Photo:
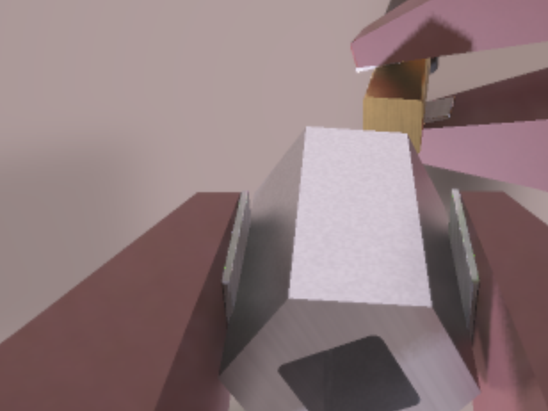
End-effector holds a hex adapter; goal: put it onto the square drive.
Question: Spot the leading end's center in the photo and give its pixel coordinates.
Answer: (349, 198)
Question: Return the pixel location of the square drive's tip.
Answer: (391, 125)
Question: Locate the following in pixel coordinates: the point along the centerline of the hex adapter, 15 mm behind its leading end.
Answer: (349, 288)
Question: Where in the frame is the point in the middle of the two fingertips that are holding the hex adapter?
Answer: (350, 221)
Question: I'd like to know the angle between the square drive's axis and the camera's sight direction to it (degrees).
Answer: 25
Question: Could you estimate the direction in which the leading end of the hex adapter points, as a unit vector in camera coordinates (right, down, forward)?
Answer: [0.00, -0.48, 0.88]
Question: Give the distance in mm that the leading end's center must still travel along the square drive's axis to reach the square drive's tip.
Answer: 27.7 mm
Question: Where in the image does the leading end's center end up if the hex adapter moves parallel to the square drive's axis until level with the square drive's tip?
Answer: (375, 110)
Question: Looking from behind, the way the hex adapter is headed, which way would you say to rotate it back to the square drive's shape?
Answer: Clockwise.
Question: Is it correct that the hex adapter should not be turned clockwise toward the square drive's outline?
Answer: No
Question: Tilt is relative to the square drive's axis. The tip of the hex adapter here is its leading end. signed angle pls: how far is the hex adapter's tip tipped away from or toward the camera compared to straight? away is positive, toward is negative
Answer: -5°
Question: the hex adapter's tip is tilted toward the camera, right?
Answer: yes
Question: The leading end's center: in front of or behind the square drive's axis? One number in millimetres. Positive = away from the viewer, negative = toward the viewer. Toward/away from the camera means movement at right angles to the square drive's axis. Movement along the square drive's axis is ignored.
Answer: -1.8
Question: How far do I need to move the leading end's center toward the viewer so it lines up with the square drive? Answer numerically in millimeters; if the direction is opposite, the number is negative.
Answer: -1.8
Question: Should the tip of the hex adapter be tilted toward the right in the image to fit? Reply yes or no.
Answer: yes
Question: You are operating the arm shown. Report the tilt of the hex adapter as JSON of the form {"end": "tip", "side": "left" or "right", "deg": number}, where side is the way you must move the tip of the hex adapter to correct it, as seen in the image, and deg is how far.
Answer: {"end": "tip", "side": "right", "deg": 10}
